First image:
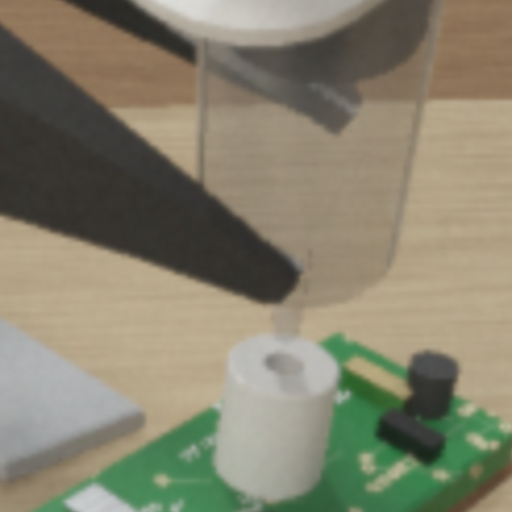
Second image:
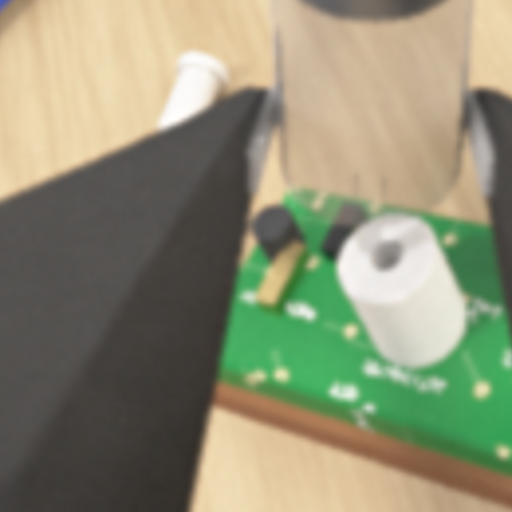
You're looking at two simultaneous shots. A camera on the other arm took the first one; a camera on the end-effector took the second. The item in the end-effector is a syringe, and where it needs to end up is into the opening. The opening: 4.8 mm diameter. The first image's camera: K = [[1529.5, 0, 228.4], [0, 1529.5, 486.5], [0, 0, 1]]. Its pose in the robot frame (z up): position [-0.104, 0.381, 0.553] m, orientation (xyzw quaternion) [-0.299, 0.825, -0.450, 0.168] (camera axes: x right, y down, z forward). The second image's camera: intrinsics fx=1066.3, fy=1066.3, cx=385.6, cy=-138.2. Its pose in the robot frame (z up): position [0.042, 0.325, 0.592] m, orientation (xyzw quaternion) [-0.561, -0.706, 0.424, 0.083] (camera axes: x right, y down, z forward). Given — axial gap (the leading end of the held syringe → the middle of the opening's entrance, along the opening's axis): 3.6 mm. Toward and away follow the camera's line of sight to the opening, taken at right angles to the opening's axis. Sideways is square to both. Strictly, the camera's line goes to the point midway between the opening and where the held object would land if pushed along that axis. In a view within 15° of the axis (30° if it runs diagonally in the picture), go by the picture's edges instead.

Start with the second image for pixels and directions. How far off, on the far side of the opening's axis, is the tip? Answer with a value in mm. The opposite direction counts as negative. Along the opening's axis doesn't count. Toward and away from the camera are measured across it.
-0.1
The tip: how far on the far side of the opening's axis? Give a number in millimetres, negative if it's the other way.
-0.1
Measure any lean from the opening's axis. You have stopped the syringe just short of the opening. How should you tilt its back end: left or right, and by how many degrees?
Left, 17.2°
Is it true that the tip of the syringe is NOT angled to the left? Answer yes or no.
no
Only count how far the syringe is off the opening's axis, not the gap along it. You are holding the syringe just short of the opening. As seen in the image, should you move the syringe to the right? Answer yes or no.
Yes
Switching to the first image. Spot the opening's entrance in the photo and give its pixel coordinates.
(284,363)
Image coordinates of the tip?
(285,332)
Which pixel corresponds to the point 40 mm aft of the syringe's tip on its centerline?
(314,67)
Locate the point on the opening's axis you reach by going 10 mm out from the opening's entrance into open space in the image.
(295,291)
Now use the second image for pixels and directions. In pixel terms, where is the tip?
(369,244)
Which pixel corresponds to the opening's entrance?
(386,255)
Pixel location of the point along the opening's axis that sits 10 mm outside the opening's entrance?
(362,208)
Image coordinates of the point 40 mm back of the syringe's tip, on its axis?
(372,8)
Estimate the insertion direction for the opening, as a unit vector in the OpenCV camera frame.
[0.30, 0.80, 0.53]
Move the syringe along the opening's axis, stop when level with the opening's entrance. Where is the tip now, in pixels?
(378,260)
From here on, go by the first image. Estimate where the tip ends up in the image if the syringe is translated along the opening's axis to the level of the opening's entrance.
(281,357)
